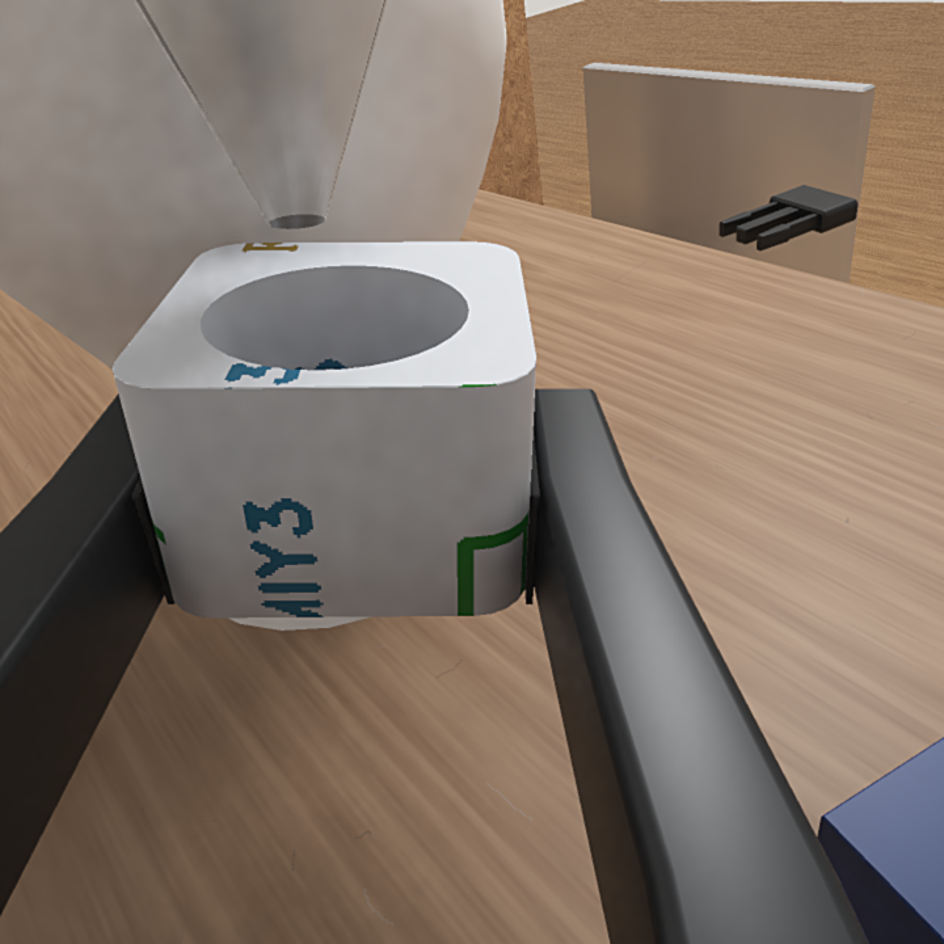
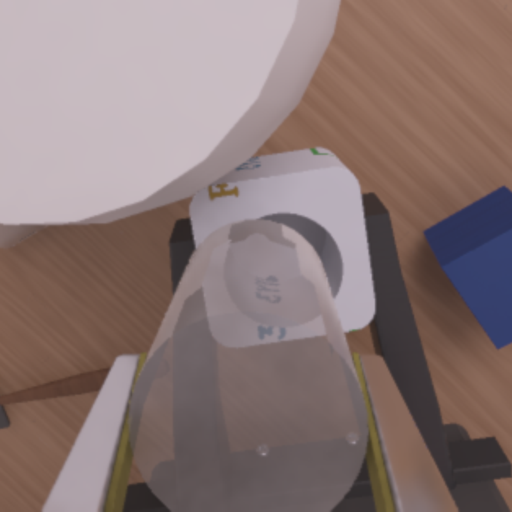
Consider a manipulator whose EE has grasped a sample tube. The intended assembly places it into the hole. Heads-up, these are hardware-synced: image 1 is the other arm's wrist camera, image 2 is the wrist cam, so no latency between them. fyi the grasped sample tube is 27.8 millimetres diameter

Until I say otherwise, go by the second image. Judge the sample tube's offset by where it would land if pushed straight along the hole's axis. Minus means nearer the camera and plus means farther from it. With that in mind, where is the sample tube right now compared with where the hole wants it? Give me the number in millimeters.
-10 mm

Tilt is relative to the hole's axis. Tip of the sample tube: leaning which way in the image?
Right

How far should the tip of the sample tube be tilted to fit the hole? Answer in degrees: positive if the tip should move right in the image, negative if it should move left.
-2°

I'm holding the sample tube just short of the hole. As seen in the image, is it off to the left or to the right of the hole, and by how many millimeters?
To the left, 6 mm

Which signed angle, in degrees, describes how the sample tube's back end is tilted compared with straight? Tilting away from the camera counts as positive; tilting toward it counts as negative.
-2°
